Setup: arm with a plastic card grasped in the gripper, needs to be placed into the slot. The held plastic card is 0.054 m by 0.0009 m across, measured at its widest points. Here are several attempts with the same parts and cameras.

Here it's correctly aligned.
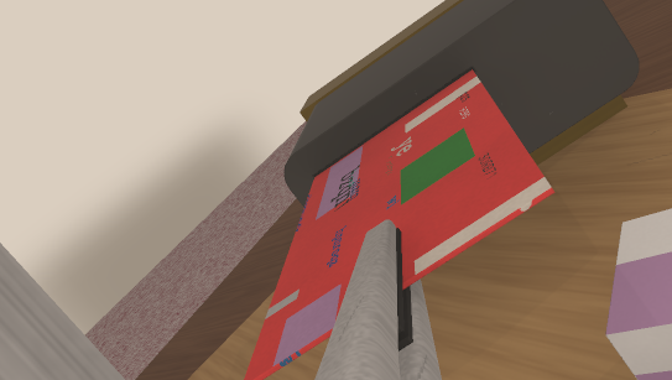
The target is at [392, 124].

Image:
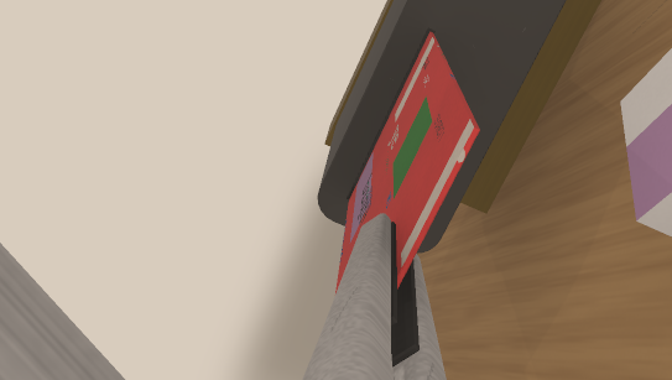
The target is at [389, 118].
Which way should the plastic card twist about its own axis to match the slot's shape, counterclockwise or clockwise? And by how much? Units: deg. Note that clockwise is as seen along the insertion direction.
0°
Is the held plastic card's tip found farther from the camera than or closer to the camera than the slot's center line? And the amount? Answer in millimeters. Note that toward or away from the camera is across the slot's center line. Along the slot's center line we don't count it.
0 mm
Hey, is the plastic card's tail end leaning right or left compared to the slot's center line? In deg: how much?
0°
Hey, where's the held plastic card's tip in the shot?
[389, 119]
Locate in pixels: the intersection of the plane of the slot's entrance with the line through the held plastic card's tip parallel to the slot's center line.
[389, 117]
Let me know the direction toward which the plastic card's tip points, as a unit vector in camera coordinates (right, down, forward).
[-0.01, -0.23, 0.97]

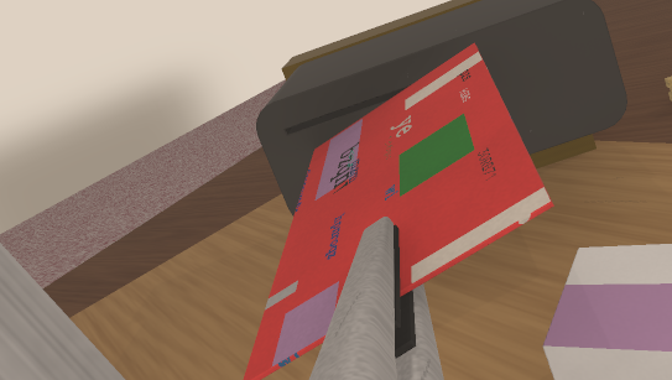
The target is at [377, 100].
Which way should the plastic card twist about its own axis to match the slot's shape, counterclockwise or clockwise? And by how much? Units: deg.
16° clockwise
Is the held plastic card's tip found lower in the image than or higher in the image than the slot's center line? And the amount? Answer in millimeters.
1 mm higher
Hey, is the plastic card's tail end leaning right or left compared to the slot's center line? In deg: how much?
0°
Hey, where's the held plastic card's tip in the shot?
[392, 98]
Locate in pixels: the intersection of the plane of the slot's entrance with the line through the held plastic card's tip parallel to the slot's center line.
[392, 96]
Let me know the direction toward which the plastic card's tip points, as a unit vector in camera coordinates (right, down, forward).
[0.01, -0.31, 0.95]

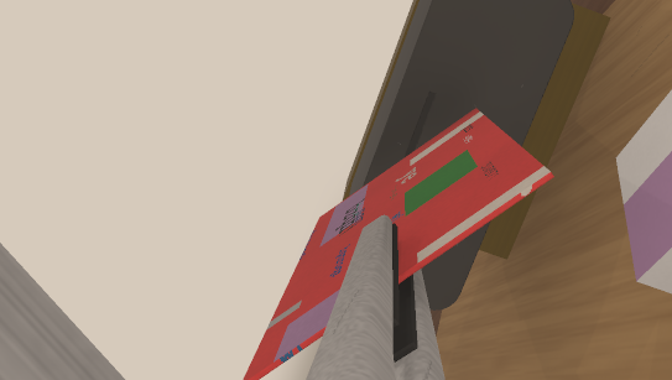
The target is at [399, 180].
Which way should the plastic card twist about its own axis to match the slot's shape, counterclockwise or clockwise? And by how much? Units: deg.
35° counterclockwise
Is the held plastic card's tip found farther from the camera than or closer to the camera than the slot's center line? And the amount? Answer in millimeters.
6 mm closer
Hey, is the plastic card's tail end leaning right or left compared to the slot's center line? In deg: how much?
0°
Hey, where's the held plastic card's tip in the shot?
[398, 164]
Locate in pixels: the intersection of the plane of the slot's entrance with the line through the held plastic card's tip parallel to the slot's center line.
[398, 160]
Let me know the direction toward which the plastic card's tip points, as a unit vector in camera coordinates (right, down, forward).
[0.01, -0.06, 1.00]
